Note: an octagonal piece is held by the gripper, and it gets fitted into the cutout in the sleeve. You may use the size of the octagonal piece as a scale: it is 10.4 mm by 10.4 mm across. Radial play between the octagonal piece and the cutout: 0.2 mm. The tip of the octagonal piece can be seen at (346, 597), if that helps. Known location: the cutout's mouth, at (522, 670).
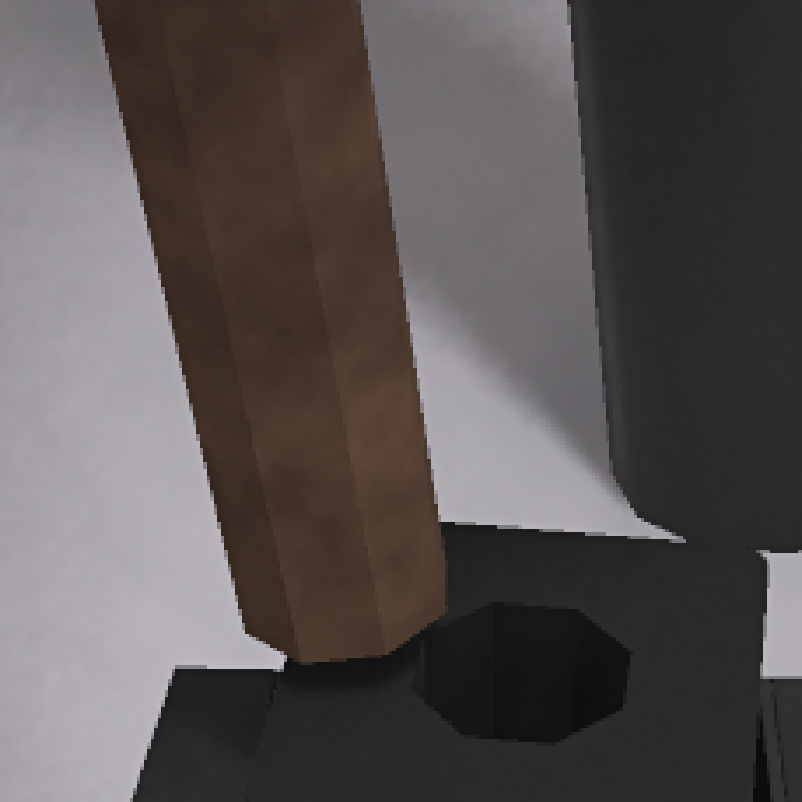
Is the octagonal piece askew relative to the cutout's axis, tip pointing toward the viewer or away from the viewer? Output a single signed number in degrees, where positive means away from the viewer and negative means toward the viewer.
-2
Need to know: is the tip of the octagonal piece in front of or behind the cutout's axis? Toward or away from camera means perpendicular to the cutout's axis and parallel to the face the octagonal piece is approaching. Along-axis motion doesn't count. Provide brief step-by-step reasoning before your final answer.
Tip at (346, 597), cutout at (522, 670)
Gap along the axis ≈ 2.3 mm
Pushed straight in, it lands at (348, 632)
Its miss has a component of 42.5 px away from the viewer
Scale that way ≈ 12.25 px/mm
Offset = 42.5 / 12.25 = 3.5 mm
=> Behind
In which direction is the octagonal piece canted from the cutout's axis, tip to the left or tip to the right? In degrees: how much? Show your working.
Tip at (346, 597)
30 mm back along its center line: (234, 24)
If it were straight, that would be at (310, 26)
The difference has a component of 76.6 px to the left
At about 23.94 px/mm, that's 76.6 / 23.94 = 3.2 mm
Its back end leans asin(3.2 / 30) = 6° that way, so its tip points to the right
=> Right, 6°
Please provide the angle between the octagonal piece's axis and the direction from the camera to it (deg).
54°
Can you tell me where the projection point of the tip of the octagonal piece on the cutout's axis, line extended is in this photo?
(522, 635)
